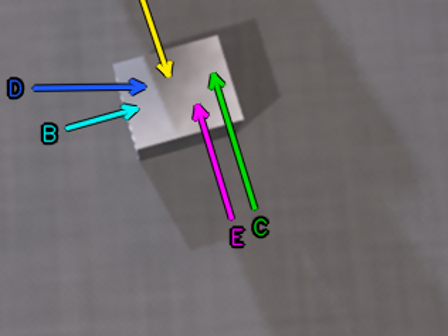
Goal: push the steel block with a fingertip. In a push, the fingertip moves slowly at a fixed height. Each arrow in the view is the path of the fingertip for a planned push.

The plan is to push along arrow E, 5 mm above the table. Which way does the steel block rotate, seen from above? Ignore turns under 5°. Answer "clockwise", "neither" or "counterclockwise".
counterclockwise
